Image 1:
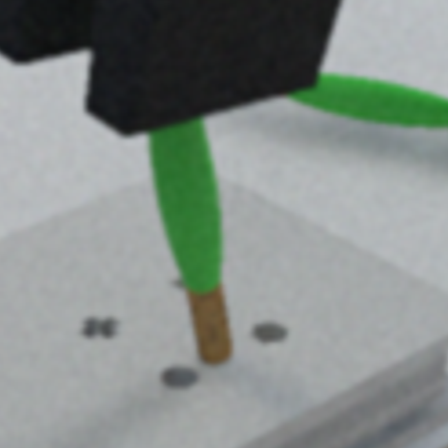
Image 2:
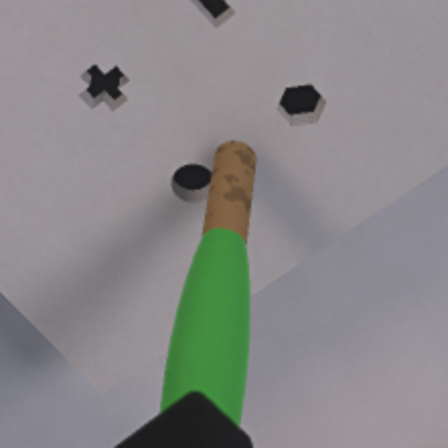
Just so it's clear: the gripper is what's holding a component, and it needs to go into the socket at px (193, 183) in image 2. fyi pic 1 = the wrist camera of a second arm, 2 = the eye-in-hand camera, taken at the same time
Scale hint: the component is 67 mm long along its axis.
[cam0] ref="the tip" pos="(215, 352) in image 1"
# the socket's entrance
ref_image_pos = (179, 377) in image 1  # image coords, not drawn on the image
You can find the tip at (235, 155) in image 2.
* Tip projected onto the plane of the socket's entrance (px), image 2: (235, 151)
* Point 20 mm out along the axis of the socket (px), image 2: (197, 319)
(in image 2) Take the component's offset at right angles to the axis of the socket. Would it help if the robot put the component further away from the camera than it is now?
Yes
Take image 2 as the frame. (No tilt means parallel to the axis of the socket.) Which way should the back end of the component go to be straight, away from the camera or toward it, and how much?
Toward the camera, 14 degrees.
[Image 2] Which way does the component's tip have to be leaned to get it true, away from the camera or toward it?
Away
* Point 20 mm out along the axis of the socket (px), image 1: (178, 198)
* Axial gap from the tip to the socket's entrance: 0.7 mm
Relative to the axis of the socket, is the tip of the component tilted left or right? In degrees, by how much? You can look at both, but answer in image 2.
9° right
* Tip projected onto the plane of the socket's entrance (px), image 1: (215, 358)
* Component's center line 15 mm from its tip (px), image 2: (217, 285)
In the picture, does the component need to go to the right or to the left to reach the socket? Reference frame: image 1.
It needs to go to the left.
